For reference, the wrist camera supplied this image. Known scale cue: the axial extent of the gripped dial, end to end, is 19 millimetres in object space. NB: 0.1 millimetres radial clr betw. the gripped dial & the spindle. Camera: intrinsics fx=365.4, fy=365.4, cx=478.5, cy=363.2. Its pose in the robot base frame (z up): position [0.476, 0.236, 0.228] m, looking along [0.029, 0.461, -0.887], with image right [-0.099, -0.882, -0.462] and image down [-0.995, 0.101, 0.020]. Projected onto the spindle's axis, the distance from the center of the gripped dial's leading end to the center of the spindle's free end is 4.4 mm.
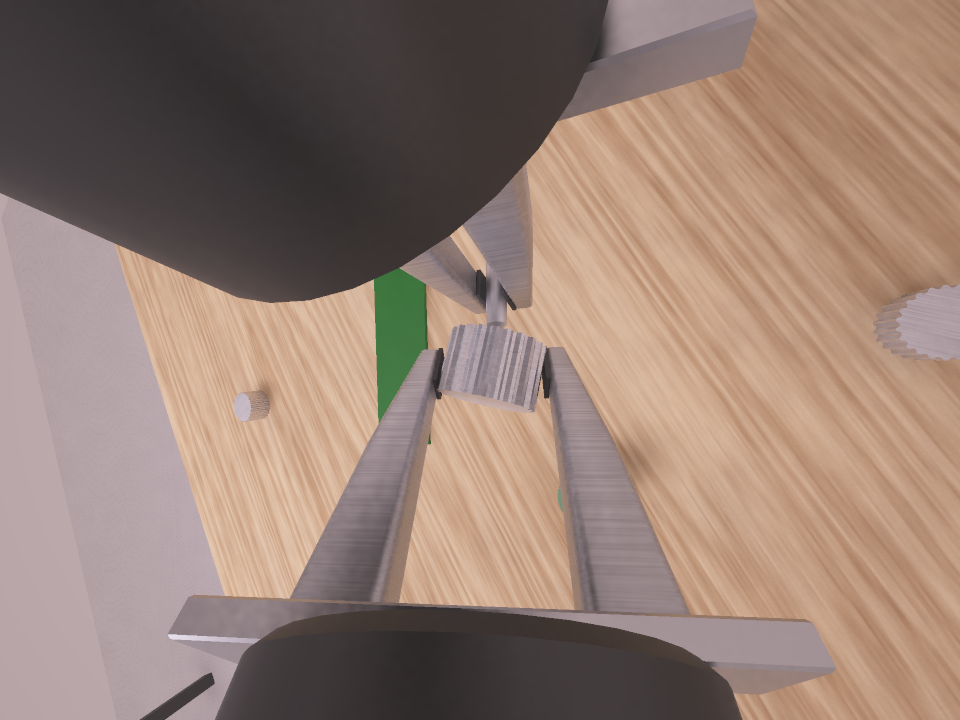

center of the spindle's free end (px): (496, 328)

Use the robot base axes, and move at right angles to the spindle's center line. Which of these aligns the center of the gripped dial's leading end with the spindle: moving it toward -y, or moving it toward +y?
+y
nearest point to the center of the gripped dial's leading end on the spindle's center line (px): (496, 342)

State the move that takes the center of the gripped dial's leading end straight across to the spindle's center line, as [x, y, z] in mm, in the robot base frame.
[-0.2, 0.9, -0.9]
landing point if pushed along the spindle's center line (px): (498, 327)

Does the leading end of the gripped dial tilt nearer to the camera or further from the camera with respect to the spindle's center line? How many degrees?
nearer, 1°

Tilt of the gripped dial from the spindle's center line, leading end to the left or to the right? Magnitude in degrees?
right, 12°

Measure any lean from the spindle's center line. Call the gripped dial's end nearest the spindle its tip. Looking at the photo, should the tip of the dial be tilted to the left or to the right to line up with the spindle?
To the left.

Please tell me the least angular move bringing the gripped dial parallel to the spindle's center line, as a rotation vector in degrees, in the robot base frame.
[2, -5, 11]
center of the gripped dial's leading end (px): (498, 341)
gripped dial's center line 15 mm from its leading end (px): (488, 388)
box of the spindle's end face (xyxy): [489, 326, 503, 330]

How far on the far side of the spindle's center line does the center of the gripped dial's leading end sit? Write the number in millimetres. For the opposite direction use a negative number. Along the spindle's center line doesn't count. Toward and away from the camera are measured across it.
-1.2
